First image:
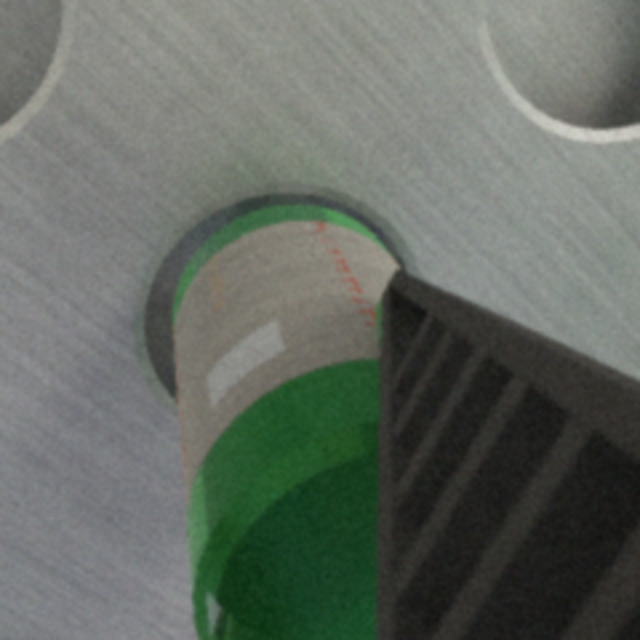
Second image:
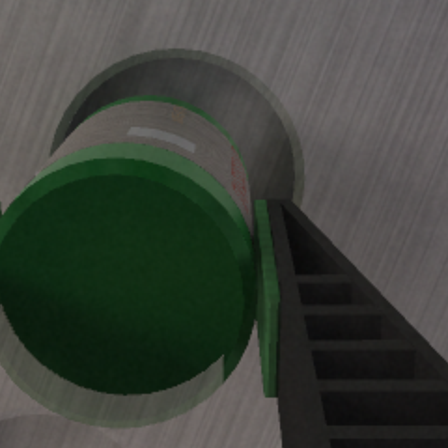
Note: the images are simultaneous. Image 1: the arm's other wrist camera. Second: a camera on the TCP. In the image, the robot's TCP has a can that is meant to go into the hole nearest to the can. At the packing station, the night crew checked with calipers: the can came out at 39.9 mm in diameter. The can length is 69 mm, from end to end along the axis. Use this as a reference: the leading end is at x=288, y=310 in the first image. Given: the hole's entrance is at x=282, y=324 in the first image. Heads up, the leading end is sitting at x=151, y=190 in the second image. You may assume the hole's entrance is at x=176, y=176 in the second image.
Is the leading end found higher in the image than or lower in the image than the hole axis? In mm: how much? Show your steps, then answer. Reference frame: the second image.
Leading end at x=151, y=190, hole at x=176, y=176
Gap along the axis ≈ 4.9 mm
Pushed straight in, it lands at x=153, y=185
Its miss has a component of 9.0 px down in the image
Scale that way ≈ 4.71 px/mm
Offset = 9.0 / 4.71 = 1.9 mm
Answer: lower, 1.9 mm
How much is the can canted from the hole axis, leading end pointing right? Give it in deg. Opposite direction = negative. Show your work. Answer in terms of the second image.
Leading end at x=151, y=190
50 mm back along its center line: x=128, y=261
If it were straight, that would be at x=130, y=259
The difference has a component of 1.8 px left
At about 6.33 px/mm, that's 1.8 / 6.33 = 0.3 mm
Its tail end leans asin(0.3 / 50) = 0° that way
Answer: 0
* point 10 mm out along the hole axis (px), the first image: x=291, y=350
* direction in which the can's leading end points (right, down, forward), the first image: [-0.16, -0.35, 0.92]
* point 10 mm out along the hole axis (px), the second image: x=174, y=186
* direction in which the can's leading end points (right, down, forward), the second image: [0.02, -0.13, 0.99]
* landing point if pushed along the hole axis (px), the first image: x=283, y=298
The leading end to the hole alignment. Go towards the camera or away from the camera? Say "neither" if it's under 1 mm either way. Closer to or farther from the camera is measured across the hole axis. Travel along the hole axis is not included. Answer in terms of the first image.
away
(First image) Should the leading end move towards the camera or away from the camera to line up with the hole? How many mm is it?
away, 4.9 mm
